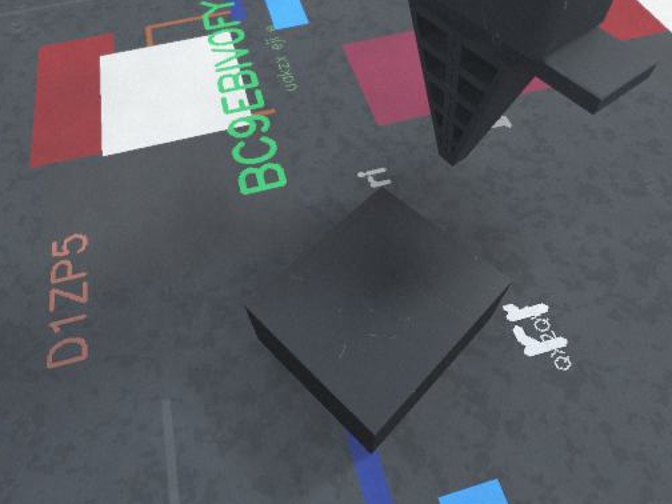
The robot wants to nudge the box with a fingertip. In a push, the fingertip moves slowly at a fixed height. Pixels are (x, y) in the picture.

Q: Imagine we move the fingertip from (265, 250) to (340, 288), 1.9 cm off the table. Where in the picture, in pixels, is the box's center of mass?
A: (376, 311)

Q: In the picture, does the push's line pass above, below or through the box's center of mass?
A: Through it

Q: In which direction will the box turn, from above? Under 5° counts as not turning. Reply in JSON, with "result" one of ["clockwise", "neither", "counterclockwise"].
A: {"result": "neither"}
